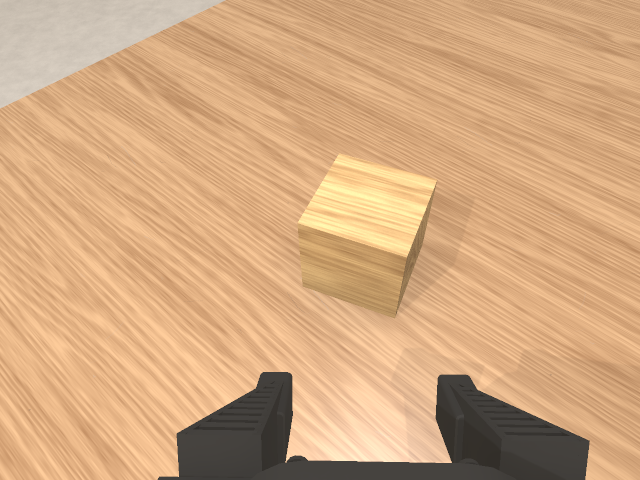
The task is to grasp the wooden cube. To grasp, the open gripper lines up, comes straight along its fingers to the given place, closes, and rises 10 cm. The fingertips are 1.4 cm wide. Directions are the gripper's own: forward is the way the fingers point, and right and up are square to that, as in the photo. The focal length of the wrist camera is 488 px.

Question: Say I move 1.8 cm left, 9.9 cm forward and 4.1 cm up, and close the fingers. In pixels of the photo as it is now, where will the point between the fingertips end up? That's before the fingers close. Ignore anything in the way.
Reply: [317, 223]

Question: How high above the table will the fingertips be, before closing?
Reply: 5.7 cm

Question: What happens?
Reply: A finger hits the wooden cube on the way in.

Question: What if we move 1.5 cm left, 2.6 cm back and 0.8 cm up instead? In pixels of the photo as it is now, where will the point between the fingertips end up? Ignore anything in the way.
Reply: [315, 418]

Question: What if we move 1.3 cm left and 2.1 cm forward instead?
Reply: [324, 366]

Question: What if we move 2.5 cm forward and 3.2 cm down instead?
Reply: [358, 441]

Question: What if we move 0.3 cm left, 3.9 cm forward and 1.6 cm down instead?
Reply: [350, 385]

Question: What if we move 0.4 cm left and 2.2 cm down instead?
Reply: [352, 457]

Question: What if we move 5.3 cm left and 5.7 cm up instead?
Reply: [191, 218]

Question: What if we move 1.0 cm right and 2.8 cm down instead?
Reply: [392, 474]

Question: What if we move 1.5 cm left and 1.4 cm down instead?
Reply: [317, 434]
